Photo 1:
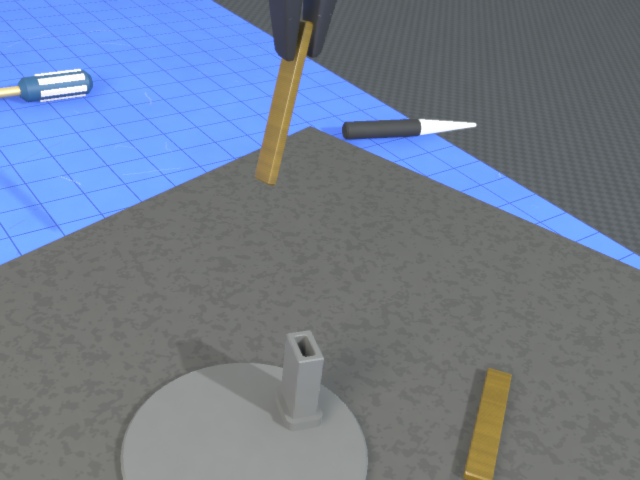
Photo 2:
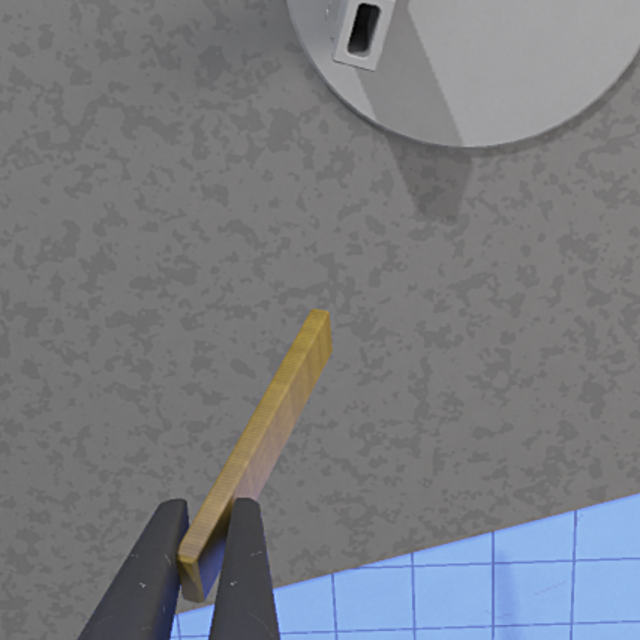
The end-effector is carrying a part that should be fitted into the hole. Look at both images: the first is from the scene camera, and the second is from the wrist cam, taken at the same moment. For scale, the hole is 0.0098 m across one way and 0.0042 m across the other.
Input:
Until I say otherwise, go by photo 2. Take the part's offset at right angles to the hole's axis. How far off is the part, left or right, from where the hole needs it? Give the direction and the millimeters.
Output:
5.2 mm left
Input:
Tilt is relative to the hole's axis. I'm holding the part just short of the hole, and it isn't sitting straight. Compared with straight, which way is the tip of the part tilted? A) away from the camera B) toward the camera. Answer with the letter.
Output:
B
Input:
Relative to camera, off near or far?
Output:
Far
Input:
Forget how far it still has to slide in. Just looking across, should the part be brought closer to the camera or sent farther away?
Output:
closer
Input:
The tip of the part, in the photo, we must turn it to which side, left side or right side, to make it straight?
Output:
left
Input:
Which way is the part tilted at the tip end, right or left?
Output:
Right
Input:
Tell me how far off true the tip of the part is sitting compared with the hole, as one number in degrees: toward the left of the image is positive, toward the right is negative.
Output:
-17°
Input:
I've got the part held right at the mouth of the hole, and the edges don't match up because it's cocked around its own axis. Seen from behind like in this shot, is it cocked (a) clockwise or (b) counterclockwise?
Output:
b
